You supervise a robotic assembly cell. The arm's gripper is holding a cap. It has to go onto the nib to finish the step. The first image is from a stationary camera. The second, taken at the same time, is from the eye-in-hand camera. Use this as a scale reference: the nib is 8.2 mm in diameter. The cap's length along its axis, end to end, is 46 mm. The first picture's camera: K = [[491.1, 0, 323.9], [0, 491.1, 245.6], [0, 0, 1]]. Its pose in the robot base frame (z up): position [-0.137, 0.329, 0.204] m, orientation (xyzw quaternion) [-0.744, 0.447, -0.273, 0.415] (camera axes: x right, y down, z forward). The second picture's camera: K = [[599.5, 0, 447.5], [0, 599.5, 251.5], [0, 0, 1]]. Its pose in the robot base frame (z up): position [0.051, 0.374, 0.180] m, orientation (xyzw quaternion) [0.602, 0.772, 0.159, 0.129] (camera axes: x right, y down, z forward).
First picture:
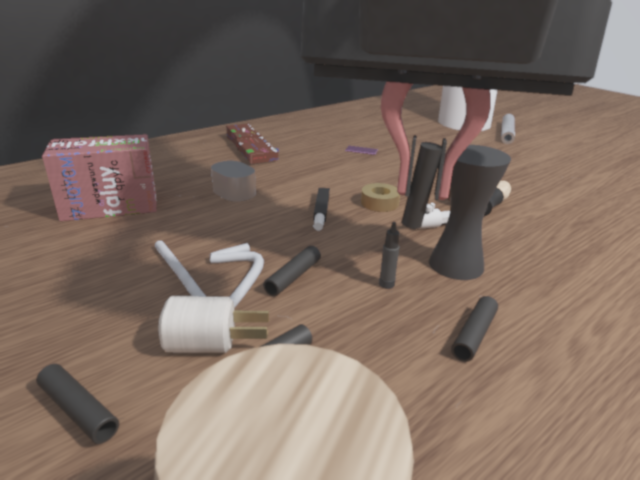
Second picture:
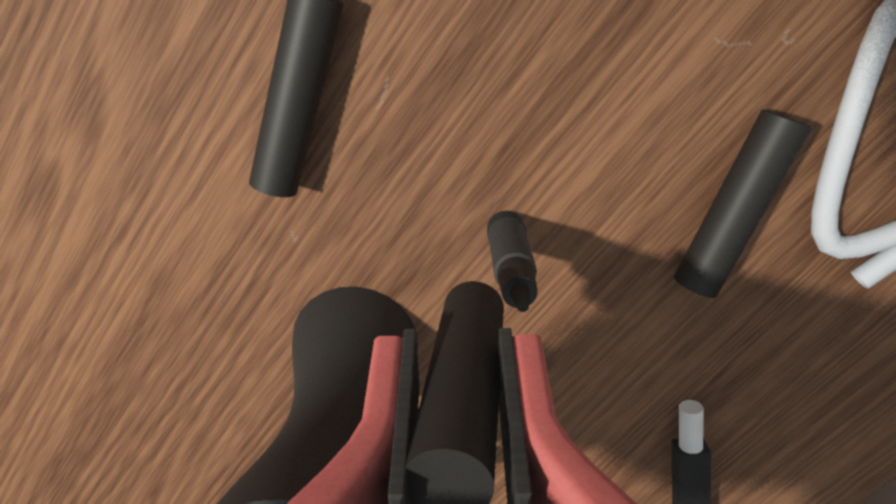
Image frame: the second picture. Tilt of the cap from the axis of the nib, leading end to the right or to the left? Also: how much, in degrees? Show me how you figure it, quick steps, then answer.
Leading end at [474, 307]
30 mm back along its center line: [459, 404]
If it were straight, that would be at [480, 403]
The difference has a component of 20.7 px to the left
At about 6.64 px/mm, that's 20.7 / 6.64 = 3.1 mm
Its tail end leans asin(3.1 / 30) = 6° that way, so its leading end points to the right
Answer: right, 6°
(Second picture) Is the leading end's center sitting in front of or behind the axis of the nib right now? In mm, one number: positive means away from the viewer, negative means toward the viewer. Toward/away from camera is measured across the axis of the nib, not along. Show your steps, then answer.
The second picture: leading end at [474, 307], nib at [522, 306]
The first picture: leading end at [411, 223], nib at [394, 222]
Let g be the gap along the axis, d the offset away from the second picture's camera, and s the offset to the right in the second picture
s ≈ -9.5 mm
In the second picture it looks -1.9 mm out along the axis: 0.49 g + 0.87 d + 0.07 s = -1.9
In the first picture it looks 0.3 mm out along the axis: 0.89 g + 0.45 d - 0.05 s = 0.3
Solving: g = 0.7 mm, d = -1.8 mm
Answer: -1.8
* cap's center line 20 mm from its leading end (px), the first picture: [419, 191]
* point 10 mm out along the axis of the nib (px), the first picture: [396, 206]
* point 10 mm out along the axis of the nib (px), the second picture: [528, 333]
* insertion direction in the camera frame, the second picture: [0.01, -0.40, 0.92]
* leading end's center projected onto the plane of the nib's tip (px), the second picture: [473, 305]
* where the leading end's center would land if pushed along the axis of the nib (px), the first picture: [411, 225]
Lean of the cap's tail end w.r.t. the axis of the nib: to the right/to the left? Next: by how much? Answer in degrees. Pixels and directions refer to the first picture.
right, 6°
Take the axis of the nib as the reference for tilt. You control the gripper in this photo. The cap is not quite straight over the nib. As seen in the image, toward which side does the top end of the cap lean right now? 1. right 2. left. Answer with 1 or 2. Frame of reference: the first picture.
1
